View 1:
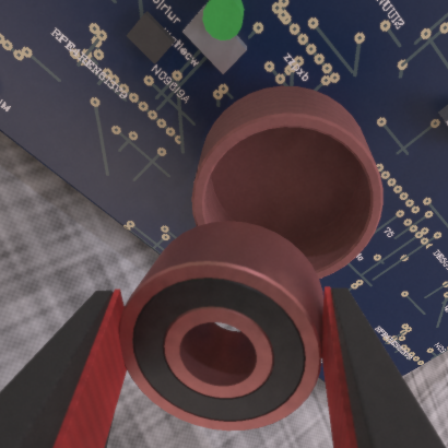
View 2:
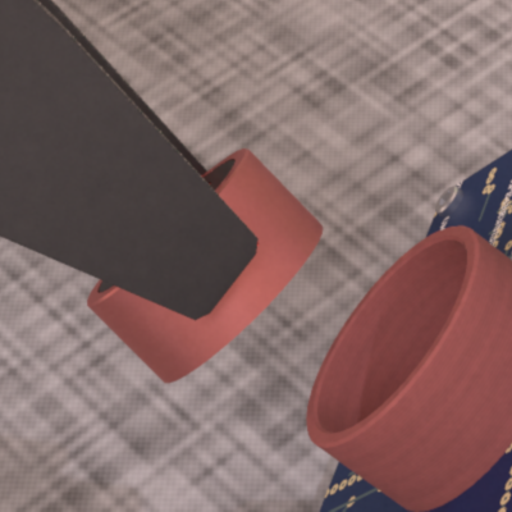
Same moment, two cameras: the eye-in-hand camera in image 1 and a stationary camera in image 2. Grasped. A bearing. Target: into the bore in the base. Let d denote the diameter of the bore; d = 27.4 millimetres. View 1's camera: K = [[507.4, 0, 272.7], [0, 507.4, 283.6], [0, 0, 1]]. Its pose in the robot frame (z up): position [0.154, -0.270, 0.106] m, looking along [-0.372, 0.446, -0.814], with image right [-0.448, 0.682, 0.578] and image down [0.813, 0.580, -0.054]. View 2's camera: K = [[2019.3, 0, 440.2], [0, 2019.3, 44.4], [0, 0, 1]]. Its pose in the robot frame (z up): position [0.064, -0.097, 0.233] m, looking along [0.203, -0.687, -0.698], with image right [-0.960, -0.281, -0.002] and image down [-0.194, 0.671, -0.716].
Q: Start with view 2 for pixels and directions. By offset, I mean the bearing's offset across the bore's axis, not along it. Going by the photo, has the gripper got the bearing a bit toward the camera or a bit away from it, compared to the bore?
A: A bit away from the camera, 9 mm.
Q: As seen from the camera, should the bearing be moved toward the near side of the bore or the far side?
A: near
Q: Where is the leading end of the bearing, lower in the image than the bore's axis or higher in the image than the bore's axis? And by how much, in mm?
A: Lower, 7 mm
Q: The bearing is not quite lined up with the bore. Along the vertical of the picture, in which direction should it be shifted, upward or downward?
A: Upward
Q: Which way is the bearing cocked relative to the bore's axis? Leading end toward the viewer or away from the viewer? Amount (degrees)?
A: Toward, 6°
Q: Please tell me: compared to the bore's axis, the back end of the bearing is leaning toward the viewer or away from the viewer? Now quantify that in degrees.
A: Away, 6°
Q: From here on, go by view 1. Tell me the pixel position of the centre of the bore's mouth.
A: (287, 209)
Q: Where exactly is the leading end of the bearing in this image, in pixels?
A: (235, 303)
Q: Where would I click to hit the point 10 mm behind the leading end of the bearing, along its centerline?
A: (222, 341)
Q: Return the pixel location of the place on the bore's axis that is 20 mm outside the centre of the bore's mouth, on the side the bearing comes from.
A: (293, 281)
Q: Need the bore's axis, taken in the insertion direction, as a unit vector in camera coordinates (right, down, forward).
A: [-0.01, -0.60, 0.80]
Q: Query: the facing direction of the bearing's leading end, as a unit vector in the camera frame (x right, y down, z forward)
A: [0.11, -0.47, 0.87]
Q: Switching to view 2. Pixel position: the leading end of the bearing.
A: (242, 302)
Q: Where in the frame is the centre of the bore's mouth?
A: (388, 332)
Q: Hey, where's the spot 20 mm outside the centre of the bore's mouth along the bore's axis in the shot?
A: (259, 236)
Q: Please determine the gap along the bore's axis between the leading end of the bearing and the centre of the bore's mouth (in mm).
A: 14 mm
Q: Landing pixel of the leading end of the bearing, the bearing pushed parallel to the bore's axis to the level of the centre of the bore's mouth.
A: (332, 367)
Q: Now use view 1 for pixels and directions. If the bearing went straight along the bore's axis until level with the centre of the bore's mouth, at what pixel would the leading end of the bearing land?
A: (239, 252)
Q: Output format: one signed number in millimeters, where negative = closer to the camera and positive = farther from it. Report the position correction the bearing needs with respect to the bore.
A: -8
